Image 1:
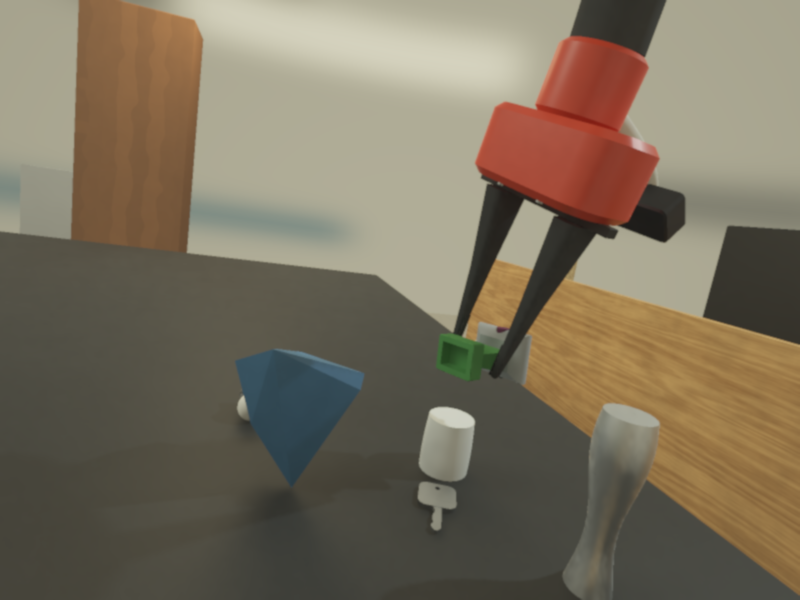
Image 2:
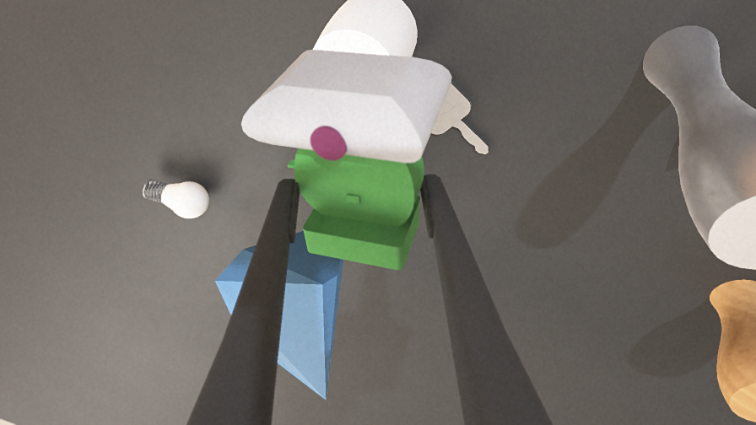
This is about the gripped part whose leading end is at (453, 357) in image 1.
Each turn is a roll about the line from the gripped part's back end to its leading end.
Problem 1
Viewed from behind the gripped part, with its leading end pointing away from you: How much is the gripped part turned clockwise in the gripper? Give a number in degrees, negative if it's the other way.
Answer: 19.9

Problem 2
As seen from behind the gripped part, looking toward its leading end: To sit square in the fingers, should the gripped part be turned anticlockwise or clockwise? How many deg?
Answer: Anticlockwise, 19.9 deg

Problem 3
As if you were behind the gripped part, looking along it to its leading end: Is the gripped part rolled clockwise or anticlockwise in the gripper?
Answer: Clockwise

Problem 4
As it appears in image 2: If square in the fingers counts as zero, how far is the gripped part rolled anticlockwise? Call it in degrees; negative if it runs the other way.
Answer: -19.9
